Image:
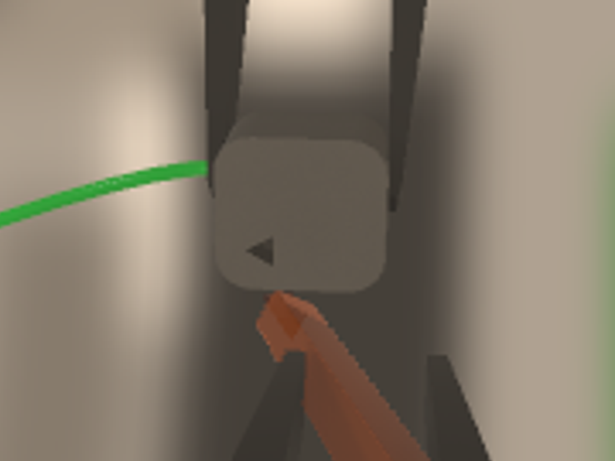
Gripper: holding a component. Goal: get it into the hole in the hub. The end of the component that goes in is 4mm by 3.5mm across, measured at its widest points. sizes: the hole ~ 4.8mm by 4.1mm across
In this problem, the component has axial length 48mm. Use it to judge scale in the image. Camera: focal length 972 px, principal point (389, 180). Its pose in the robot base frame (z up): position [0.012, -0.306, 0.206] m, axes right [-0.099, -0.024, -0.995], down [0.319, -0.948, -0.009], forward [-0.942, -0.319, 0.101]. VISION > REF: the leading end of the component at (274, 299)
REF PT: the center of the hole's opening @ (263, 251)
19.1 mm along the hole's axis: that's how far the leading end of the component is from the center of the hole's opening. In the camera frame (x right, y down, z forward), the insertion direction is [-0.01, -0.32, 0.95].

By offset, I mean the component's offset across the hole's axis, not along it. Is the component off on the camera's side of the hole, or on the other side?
the camera's side

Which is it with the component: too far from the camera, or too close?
Too close to the camera, 2 mm.

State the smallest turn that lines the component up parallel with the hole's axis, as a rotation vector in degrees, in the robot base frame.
[0, -22, 1]
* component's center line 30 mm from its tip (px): (351, 415)

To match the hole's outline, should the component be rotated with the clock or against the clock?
against

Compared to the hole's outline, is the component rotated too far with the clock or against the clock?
with

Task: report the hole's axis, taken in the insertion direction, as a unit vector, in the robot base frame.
[-0.99, 0.00, 0.11]

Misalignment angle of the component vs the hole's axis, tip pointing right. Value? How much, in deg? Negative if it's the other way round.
-21.1

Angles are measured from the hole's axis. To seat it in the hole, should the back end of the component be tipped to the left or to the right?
left

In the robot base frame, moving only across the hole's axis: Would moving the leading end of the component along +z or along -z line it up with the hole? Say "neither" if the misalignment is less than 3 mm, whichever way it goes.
+z

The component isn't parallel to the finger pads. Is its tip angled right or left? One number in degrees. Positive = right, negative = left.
-21.7
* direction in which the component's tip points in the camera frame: [-0.38, -0.31, 0.87]

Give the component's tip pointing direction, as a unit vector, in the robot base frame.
[-0.88, 0.03, 0.47]
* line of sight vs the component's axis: 29.9 degrees

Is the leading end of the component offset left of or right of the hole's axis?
right

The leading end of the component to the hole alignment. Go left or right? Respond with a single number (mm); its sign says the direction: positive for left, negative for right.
3
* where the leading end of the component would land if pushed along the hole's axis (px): (288, 244)
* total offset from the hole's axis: 4 mm
